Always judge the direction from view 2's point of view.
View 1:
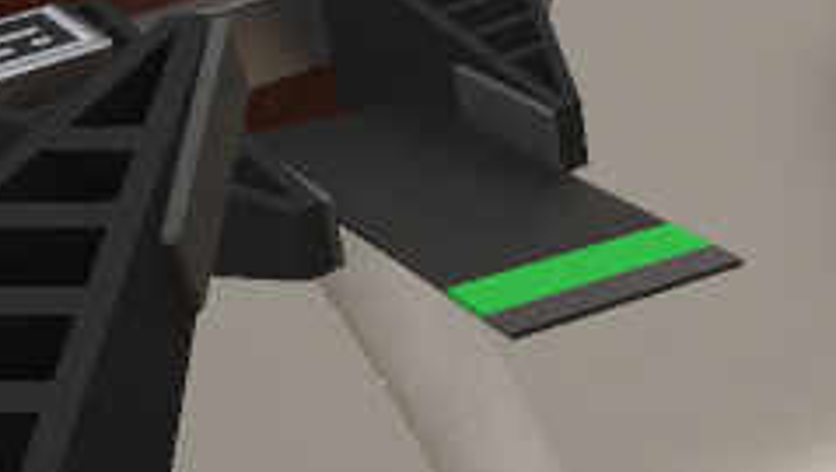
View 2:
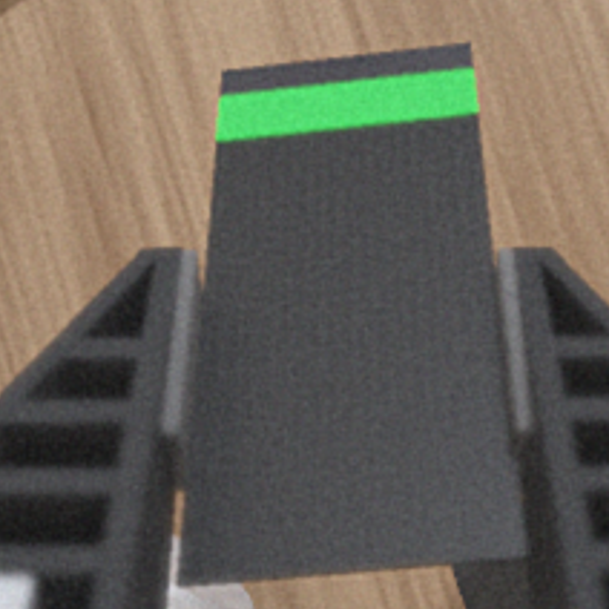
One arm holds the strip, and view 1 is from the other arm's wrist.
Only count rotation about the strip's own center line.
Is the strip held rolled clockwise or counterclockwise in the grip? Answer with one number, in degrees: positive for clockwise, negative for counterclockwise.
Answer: -8.0
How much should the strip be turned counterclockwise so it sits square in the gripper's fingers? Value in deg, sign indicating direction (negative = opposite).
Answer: -8.0
